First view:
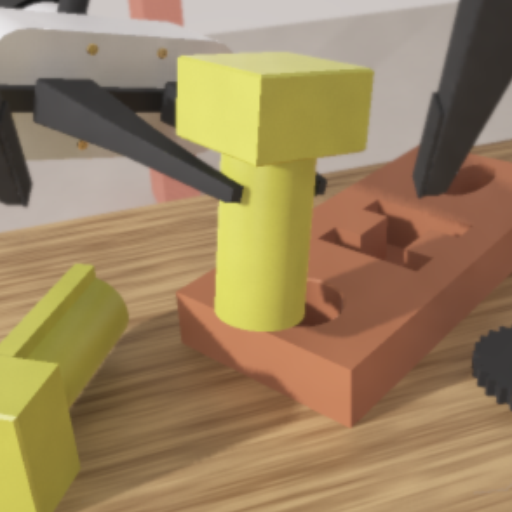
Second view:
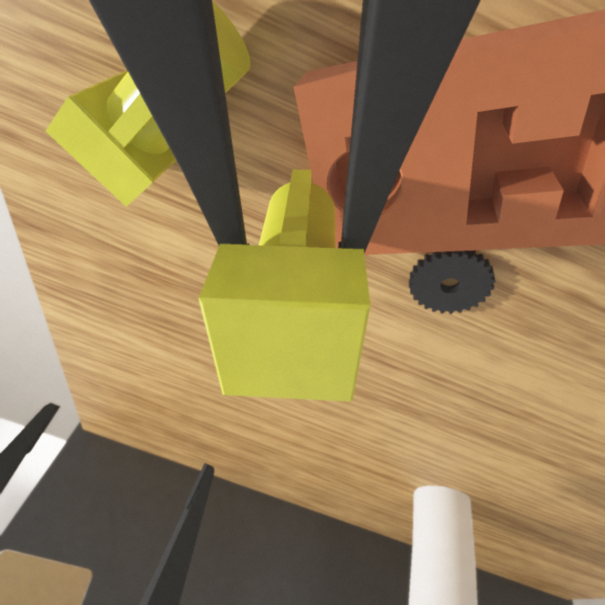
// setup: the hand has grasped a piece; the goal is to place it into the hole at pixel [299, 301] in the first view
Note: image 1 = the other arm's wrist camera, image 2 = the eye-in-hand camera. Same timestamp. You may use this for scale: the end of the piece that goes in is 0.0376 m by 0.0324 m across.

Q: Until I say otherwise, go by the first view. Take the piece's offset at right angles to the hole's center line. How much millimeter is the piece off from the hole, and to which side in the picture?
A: 15.5 mm to the left
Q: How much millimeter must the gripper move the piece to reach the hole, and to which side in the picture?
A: 15.5 mm to the right
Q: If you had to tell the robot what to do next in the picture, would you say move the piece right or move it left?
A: I'd say move it right.
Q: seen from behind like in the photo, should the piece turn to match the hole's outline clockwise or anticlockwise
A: anticlockwise
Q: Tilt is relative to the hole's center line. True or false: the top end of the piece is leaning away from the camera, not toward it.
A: True
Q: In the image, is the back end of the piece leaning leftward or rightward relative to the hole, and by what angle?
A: Rightward, 6°
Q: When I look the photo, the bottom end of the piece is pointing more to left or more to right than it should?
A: left
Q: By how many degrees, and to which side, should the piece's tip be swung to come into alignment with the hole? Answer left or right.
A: 6 degrees, right
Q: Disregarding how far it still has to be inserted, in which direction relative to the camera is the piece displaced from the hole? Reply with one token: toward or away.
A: toward
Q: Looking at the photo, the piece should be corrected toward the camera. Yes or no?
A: No
